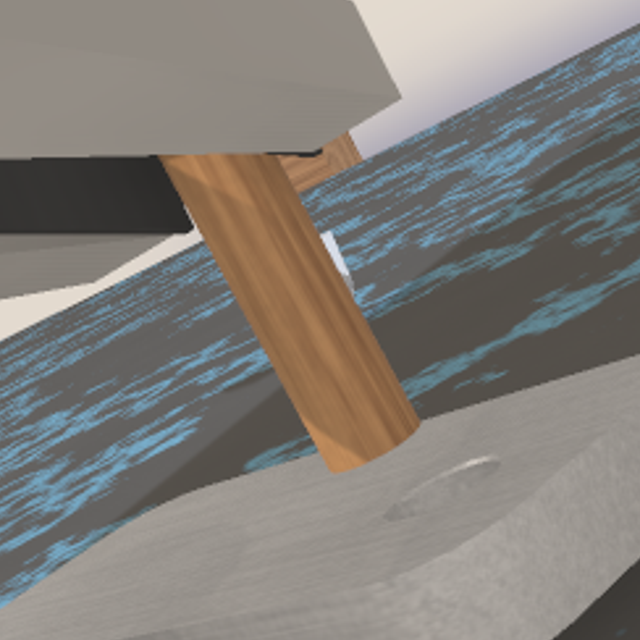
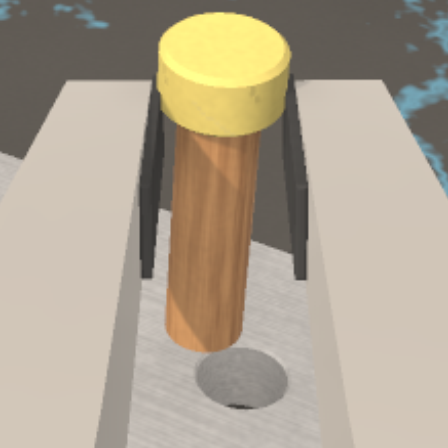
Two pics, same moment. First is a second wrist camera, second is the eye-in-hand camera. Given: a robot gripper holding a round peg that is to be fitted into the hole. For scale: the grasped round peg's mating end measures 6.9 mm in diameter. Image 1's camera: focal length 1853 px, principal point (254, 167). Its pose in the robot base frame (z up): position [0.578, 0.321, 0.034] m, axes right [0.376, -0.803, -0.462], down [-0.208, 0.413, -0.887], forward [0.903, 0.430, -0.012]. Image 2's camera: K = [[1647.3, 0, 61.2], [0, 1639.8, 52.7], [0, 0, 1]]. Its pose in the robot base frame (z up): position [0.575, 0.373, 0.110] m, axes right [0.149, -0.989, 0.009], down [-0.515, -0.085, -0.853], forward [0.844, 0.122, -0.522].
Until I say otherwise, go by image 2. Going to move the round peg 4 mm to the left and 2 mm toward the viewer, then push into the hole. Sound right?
No. That move goes the wrong way. Tilt the round peg's top 3° away from the viewer, pivoting on its tip. Move the round peg 4 mm to the right and 2 mm toward the viewer. Then guide it straight in.
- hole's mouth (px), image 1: (442, 487)
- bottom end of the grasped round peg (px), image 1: (375, 446)
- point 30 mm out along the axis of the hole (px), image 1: (230, 80)
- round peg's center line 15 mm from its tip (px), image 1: (268, 250)
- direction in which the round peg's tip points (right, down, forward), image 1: [0.48, 0.88, 0.06]
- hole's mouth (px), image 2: (242, 375)
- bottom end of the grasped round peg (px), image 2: (203, 325)
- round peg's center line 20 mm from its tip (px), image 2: (216, 148)
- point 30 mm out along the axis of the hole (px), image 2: (267, 96)
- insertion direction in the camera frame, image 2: [-0.01, 0.85, 0.52]
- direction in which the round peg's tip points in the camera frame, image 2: [-0.01, 0.83, 0.56]
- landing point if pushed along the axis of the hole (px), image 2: (201, 358)
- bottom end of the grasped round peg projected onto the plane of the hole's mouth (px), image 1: (401, 497)

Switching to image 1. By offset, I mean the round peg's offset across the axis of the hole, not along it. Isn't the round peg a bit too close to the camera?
No

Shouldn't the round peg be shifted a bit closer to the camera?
Yes
